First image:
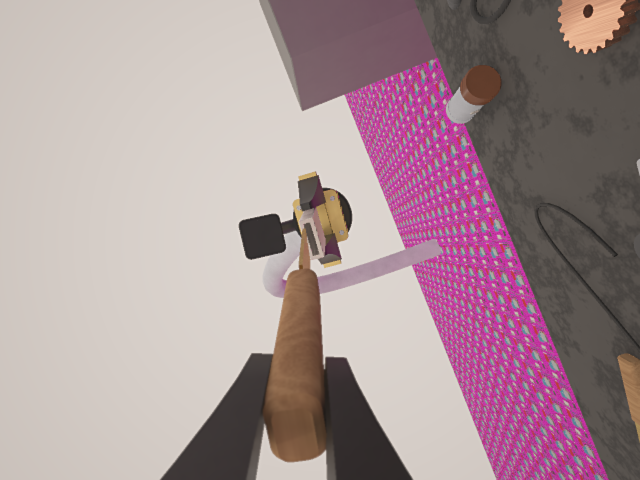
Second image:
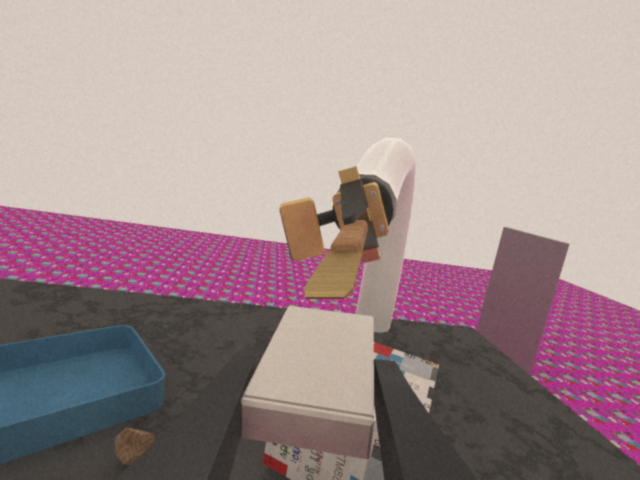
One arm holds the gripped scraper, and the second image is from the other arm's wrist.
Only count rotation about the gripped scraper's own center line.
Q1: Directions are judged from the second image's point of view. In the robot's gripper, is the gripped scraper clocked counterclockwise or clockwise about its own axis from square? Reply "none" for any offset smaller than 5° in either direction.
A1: clockwise
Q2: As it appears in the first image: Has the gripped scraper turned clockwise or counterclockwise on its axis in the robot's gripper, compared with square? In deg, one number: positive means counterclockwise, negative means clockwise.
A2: +12
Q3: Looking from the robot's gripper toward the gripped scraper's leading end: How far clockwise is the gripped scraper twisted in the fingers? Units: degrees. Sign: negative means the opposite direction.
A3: -12
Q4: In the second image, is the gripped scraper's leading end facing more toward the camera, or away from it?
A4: toward
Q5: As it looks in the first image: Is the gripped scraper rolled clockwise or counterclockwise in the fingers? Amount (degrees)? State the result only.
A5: counterclockwise, 12°
